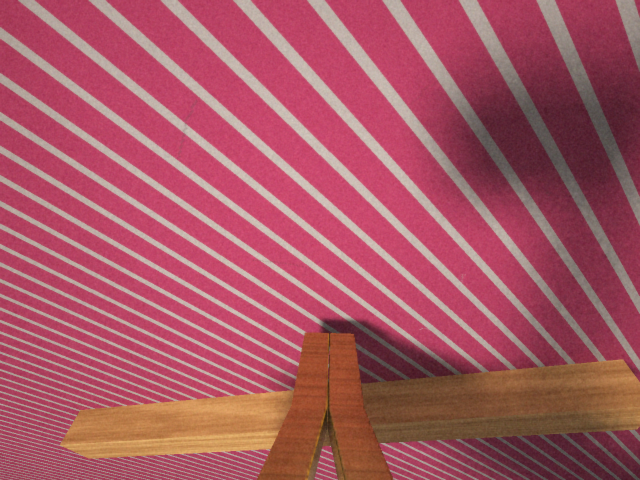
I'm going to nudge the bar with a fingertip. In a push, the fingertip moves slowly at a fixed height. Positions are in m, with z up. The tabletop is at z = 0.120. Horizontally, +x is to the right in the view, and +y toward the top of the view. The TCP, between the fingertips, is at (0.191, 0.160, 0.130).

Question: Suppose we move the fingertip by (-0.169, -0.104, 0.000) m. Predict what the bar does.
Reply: It slides along with almost no turn.

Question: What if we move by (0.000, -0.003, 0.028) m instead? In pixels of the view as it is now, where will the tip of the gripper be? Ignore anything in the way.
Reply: (327, 438)

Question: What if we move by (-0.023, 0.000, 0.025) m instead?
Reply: (250, 417)

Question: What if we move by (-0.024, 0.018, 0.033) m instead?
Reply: (232, 425)

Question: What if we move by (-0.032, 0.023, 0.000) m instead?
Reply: (229, 302)

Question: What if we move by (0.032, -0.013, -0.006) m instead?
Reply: (409, 354)
